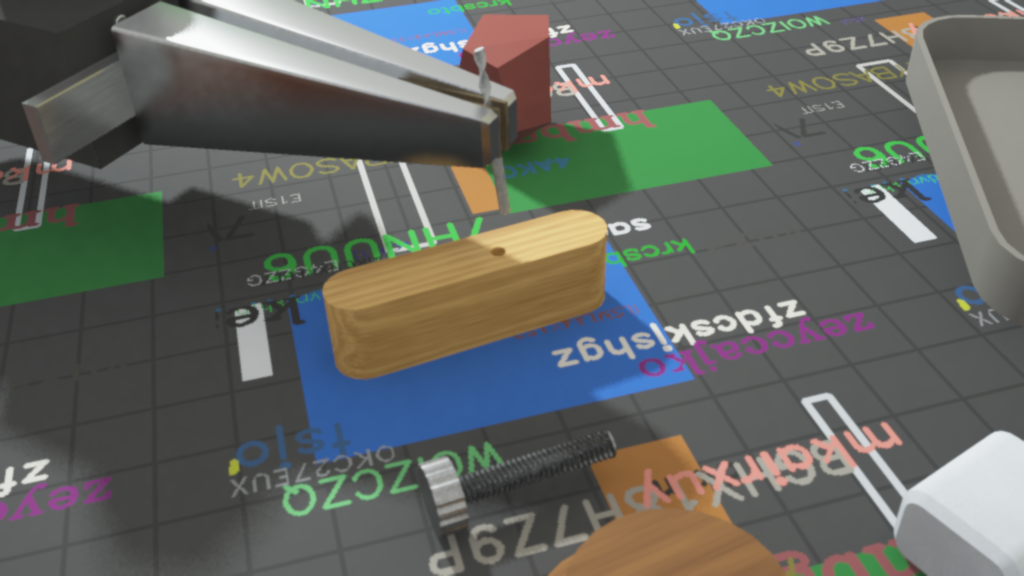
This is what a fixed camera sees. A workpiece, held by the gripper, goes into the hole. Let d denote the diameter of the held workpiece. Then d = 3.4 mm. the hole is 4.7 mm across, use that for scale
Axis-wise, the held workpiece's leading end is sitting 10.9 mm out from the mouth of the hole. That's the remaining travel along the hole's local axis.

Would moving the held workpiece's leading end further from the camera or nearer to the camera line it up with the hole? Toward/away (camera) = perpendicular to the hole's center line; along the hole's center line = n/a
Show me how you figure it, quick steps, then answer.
Bottom at (505, 212), hole at (498, 251)
Gap along the axis ≈ 10.9 mm
Pushed straight in, it lands at (506, 241)
Its miss has a component of 9.0 px further from the camera
Scale that way ≈ 1.89 px/mm
Offset = 9.0 / 1.89 = 4.8 mm
So: Nearer
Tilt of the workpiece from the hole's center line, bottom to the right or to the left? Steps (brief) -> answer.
Bottom at (505, 212)
50 mm back along its center line: (479, 56)
If it were straight, that would be at (499, 59)
The difference has a component of 19.2 px to the left
At about 3.65 px/mm, that's 19.2 / 3.65 = 5.3 mm
Its rear end leans asin(5.3 / 50) = 6° that way, so its bottom points to the right
So: Right
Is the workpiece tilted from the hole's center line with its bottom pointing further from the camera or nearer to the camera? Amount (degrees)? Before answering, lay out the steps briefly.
If it were straight, the workpiece would be seen about 56° from end-on
It's seen about 60° from end-on
Its rear end leans 60 - 56 = 4° further from the camera, so its bottom points nearer to the camera
So: Nearer, 4 degrees
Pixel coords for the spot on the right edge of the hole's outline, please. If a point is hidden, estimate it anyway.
(505, 250)
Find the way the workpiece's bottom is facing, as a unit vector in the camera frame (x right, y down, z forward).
[0.13, 0.81, 0.56]
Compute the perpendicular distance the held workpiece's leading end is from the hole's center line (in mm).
5.4 mm
